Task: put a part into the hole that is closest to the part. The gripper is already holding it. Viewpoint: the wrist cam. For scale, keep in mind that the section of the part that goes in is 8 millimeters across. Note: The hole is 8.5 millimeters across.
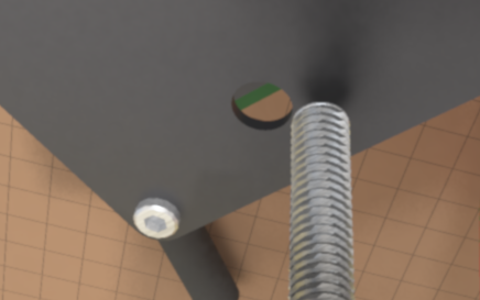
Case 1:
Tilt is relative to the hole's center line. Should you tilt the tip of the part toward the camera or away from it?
away
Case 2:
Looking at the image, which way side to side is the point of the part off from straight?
Left
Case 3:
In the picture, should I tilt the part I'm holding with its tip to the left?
No
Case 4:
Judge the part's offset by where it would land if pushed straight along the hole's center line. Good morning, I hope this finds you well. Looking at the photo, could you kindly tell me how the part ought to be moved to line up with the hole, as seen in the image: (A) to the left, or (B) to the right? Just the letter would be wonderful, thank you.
A
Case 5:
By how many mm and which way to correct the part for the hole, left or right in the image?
8 mm left
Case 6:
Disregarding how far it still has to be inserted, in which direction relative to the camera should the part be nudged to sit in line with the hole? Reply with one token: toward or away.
away
